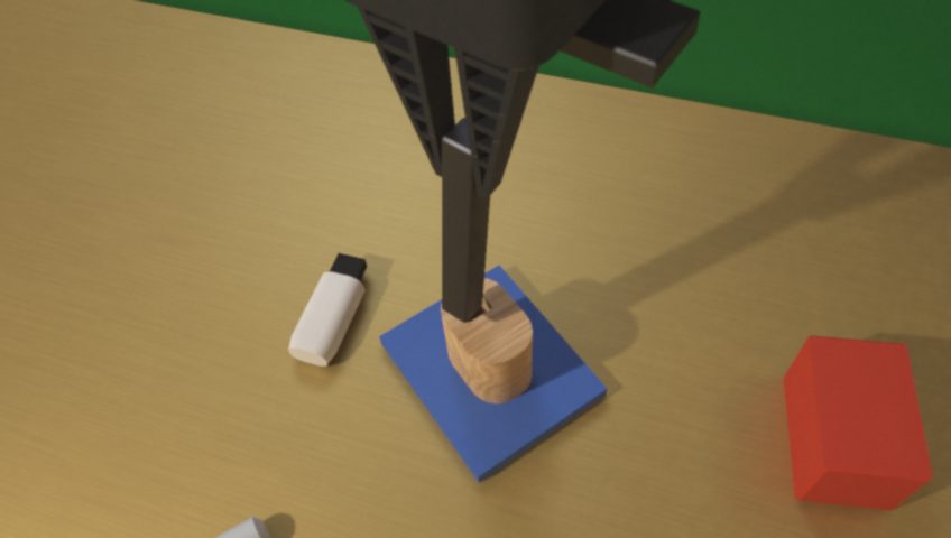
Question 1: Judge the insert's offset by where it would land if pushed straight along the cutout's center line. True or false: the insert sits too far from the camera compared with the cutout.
False

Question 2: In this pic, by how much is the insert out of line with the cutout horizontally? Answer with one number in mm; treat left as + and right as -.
+3.5 mm

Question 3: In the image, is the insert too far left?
Yes

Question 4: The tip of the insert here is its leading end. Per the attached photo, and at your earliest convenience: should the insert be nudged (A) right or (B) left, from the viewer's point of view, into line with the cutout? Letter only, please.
A

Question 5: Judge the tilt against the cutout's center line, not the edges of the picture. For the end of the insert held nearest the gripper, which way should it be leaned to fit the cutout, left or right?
left

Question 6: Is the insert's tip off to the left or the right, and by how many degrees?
The left, 5°

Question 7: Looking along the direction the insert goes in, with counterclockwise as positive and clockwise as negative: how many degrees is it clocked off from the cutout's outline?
20°

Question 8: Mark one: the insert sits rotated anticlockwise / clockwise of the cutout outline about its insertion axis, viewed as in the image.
anticlockwise

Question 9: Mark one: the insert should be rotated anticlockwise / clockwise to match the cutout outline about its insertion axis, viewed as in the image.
clockwise

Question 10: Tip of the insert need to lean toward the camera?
No

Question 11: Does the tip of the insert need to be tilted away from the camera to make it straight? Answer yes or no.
yes

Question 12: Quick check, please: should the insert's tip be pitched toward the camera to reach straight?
No
